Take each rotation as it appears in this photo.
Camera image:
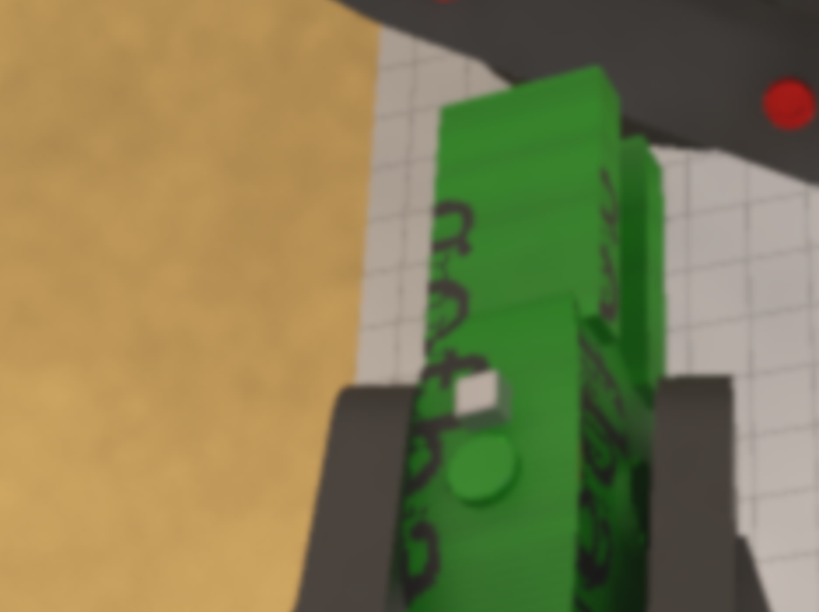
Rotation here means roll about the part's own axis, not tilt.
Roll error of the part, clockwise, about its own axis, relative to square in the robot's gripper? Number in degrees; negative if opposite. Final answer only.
-18
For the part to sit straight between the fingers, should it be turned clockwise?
yes
